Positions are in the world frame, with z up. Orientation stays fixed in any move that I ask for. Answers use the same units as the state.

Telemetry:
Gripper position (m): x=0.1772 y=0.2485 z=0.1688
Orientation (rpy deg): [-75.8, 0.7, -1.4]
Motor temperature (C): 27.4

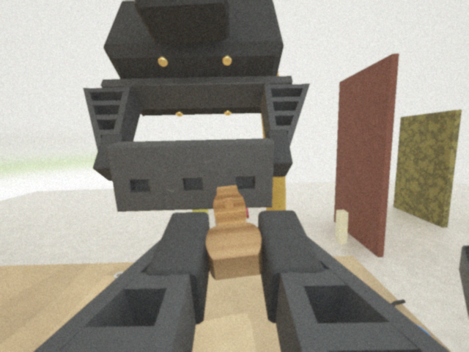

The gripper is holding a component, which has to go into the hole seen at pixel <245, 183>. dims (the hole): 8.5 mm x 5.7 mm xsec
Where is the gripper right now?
x=0.1772 y=0.2485 z=0.1688
